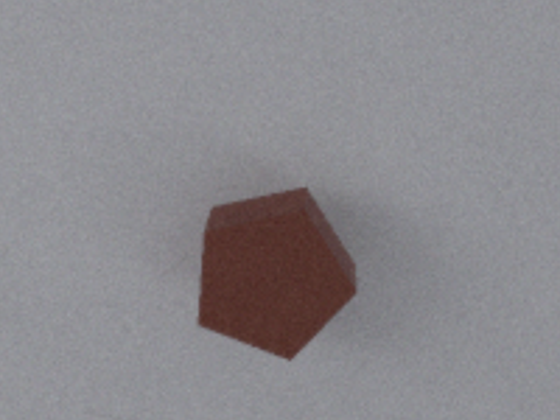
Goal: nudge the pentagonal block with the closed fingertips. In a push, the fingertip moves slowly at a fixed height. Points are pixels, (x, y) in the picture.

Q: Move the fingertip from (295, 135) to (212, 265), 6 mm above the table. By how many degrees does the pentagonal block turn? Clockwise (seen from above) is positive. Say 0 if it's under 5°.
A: -28
